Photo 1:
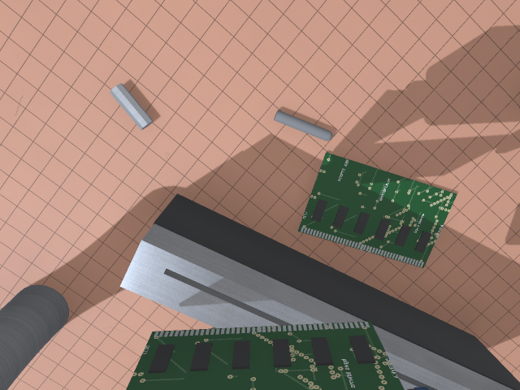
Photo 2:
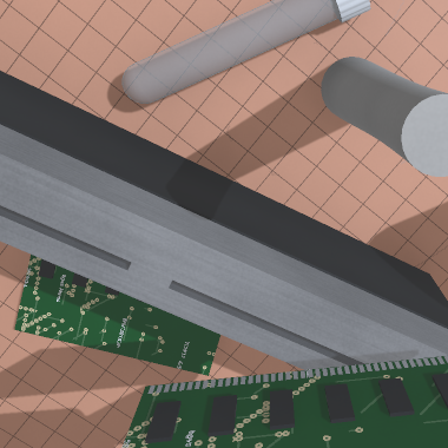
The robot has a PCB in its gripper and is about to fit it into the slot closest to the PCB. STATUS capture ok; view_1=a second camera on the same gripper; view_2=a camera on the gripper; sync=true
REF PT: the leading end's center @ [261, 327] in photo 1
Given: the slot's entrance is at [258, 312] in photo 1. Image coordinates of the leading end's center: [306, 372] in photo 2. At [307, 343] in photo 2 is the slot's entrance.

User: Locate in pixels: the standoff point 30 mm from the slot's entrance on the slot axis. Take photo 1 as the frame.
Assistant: [260, 359]
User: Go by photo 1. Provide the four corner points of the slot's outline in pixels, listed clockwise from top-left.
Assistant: [168, 269], [345, 348], [342, 353], [165, 274]
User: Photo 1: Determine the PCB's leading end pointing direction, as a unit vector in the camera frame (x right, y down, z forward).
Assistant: [0.00, -0.27, 0.96]
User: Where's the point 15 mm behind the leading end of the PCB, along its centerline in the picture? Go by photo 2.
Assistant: [310, 405]
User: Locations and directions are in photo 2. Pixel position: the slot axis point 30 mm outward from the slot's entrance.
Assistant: [312, 407]
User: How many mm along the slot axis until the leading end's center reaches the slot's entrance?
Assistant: 13 mm
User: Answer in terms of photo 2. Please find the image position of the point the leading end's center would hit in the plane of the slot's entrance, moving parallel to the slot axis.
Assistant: [304, 347]
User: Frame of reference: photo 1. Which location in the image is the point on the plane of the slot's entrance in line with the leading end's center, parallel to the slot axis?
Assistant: [260, 310]
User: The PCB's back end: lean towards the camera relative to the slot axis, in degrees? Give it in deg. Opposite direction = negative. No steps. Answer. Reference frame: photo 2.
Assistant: 1
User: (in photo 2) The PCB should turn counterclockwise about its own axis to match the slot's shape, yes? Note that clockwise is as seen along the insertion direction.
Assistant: No
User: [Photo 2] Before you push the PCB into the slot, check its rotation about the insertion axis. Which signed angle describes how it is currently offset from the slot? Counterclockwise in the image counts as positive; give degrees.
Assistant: +30°
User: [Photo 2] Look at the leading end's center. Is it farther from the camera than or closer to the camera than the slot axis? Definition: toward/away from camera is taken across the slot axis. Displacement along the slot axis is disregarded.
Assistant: Farther
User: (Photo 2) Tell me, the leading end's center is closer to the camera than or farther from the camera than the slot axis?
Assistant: Farther
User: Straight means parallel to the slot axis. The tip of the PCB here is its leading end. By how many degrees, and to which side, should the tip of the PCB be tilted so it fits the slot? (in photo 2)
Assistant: 2° to the right
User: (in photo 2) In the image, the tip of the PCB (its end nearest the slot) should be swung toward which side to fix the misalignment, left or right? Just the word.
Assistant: right
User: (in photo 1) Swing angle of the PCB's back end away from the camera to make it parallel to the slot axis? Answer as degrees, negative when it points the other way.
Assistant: -1
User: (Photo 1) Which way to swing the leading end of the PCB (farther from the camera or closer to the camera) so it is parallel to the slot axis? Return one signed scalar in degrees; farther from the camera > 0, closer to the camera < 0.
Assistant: 1
